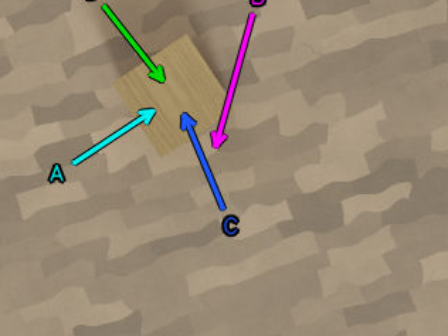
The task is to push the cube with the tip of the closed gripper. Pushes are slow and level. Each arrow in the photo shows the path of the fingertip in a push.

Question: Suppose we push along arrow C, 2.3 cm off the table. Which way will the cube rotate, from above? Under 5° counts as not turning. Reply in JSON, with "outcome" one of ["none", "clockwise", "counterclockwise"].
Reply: {"outcome": "none"}
